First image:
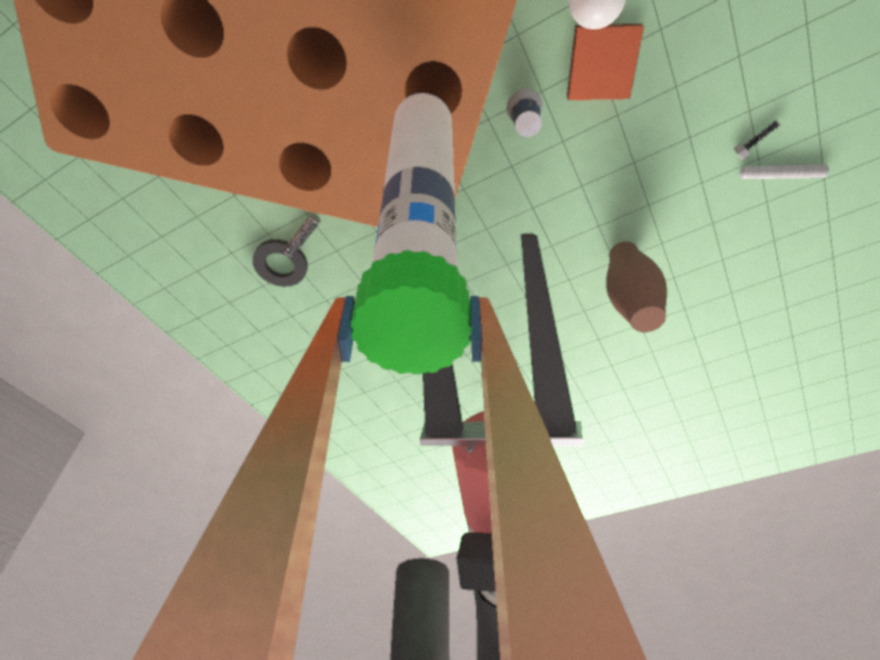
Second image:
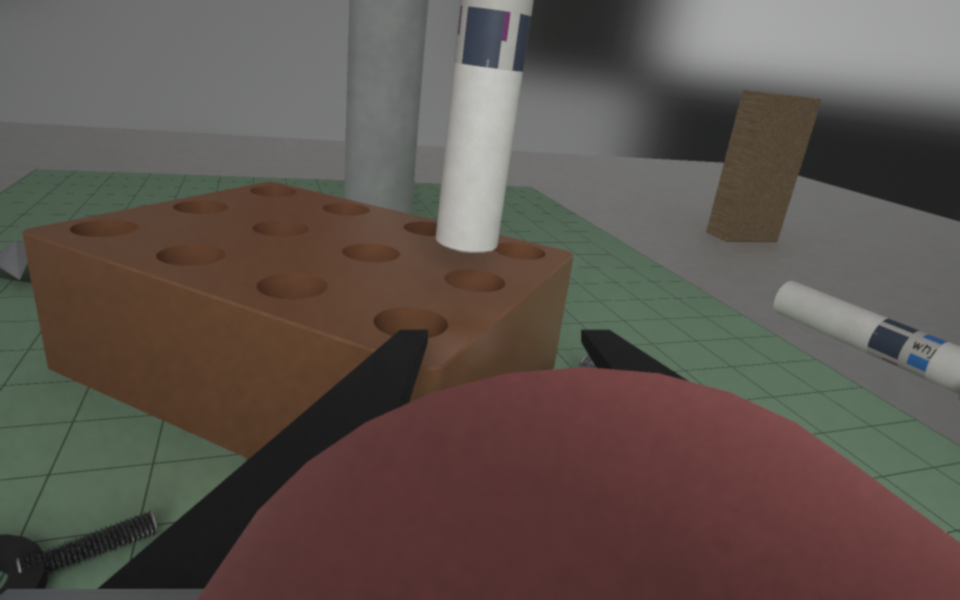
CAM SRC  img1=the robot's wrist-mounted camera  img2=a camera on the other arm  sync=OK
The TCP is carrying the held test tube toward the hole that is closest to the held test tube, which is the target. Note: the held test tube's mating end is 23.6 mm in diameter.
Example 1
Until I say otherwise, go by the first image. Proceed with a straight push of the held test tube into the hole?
Not yet. Move the held test tube 3.2 mm right and 6.8 mm closer to the camera. Then push it straight in.
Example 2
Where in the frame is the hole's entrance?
(433, 91)
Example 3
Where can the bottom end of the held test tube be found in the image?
(422, 122)
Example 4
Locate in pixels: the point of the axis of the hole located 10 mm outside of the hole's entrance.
(432, 100)
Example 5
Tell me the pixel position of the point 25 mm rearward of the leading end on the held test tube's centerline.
(421, 148)
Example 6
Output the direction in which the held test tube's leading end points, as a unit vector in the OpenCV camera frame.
[0.00, -0.67, 0.74]
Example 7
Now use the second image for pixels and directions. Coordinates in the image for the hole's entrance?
(474, 280)
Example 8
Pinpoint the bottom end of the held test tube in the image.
(466, 243)
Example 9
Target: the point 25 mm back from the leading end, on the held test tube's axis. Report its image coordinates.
(474, 178)
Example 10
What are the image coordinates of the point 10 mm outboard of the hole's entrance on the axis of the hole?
(477, 256)
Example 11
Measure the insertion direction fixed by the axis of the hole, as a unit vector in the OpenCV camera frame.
[-0.11, 0.92, 0.38]
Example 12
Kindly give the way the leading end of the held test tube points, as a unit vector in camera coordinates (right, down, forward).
[-0.13, 0.91, 0.39]
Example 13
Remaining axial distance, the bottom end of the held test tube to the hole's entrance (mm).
16.6 mm
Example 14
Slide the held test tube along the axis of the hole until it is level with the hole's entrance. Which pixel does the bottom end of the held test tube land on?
(462, 284)
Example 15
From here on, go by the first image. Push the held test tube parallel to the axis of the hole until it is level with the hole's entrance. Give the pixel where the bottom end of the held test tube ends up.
(424, 106)
